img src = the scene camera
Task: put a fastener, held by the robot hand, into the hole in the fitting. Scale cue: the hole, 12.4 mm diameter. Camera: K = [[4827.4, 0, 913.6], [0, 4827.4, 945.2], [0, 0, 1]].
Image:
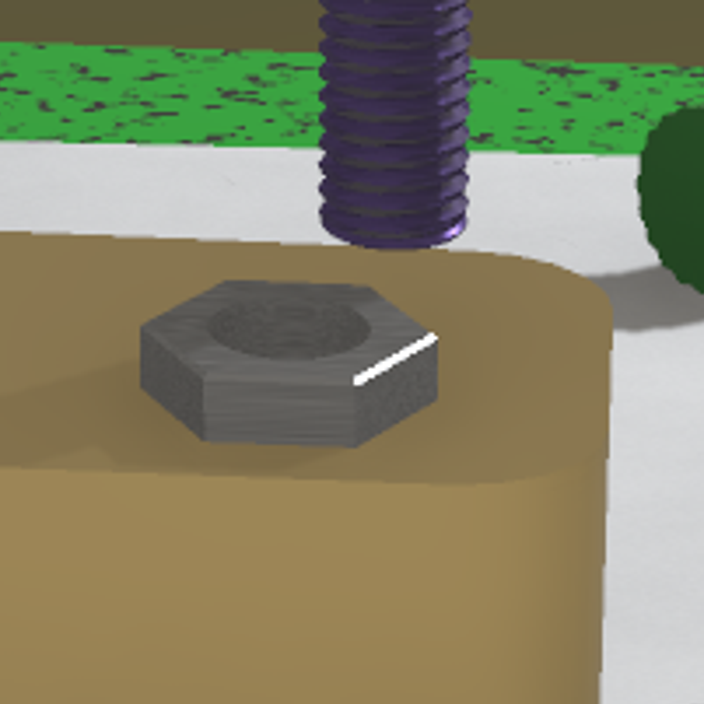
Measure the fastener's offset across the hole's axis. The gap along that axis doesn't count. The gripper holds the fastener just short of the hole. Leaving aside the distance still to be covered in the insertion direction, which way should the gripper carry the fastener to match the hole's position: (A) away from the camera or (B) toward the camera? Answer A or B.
B
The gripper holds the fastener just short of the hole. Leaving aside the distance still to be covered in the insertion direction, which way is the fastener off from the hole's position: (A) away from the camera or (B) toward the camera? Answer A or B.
A
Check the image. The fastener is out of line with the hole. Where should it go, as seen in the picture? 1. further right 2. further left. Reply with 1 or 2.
2
